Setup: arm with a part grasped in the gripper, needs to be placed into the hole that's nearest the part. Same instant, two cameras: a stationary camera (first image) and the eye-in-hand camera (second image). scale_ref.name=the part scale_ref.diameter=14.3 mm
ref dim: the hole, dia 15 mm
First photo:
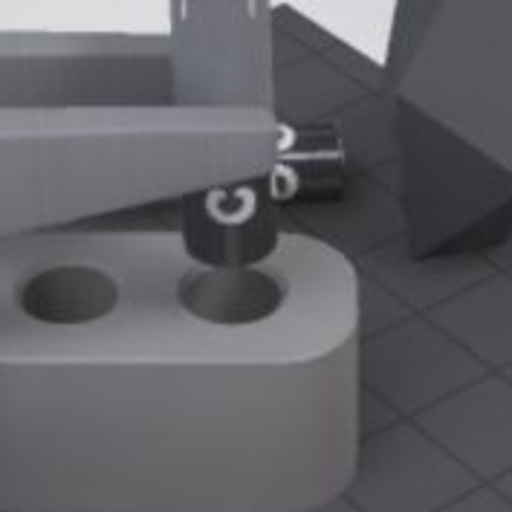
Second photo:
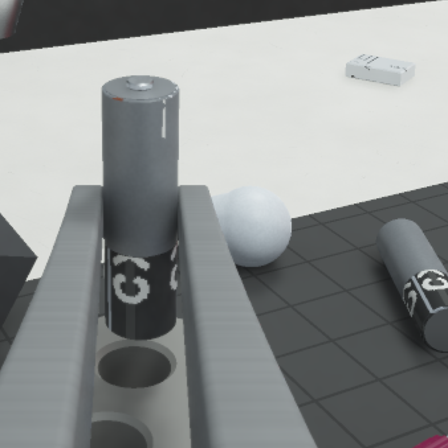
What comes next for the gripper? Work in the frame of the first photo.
Move the part 0.13 cm away from the camera. Then guide it straight in.
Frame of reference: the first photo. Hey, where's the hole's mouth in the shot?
(232, 289)
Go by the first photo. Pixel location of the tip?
(230, 241)
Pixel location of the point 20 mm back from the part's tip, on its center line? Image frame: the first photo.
(225, 130)
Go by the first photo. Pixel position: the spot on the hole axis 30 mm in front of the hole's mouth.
(229, 125)
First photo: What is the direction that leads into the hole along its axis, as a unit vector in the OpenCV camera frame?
[0.03, 0.88, 0.48]
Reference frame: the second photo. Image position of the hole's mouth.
(134, 362)
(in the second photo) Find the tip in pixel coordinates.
(140, 320)
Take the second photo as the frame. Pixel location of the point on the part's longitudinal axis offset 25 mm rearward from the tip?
(140, 209)
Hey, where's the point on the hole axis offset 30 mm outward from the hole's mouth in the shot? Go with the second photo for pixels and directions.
(134, 230)
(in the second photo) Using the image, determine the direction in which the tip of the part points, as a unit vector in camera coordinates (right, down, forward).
[0.00, 0.94, 0.35]
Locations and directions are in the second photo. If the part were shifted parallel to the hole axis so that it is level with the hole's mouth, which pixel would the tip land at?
(140, 363)
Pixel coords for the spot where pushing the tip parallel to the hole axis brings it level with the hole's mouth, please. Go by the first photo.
(231, 295)
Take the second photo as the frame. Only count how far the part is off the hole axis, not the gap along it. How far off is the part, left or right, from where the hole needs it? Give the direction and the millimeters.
1.3 mm right
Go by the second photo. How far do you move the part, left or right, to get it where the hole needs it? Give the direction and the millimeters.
1.3 mm left
